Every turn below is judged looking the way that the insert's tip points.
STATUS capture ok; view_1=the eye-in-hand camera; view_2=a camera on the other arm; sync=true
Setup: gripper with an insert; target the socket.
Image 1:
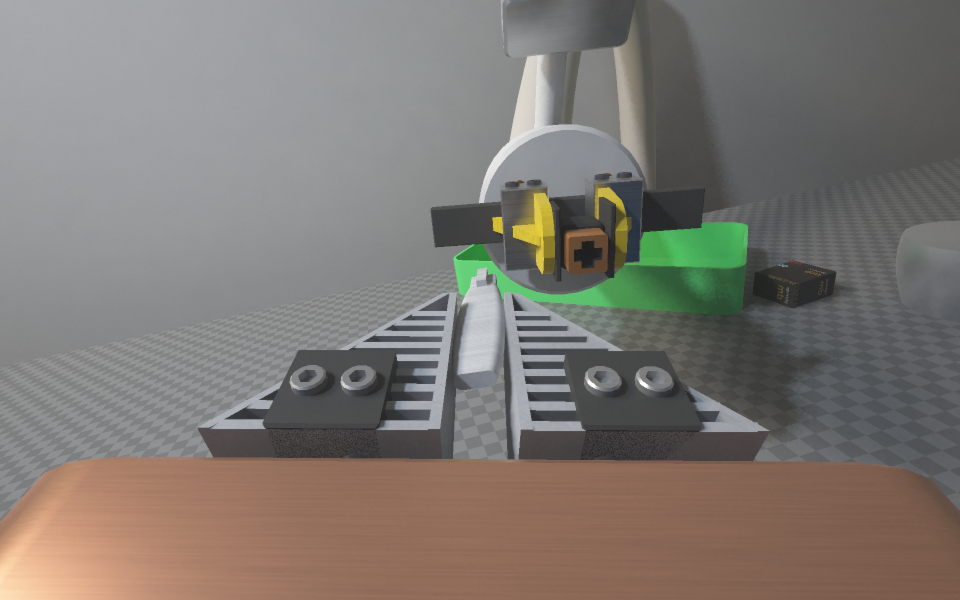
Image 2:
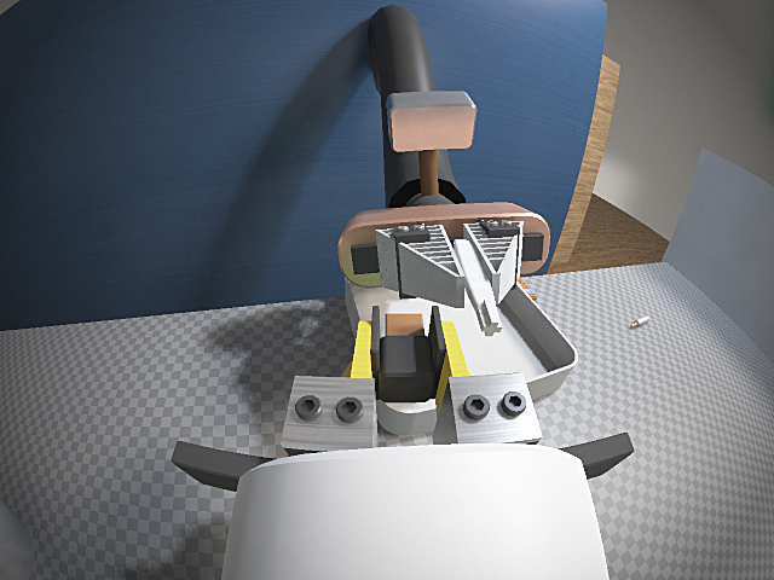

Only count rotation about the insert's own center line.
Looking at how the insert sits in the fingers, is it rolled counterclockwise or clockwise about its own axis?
Counterclockwise

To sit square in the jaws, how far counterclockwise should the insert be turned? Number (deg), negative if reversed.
-10

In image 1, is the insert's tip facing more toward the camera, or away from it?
Away
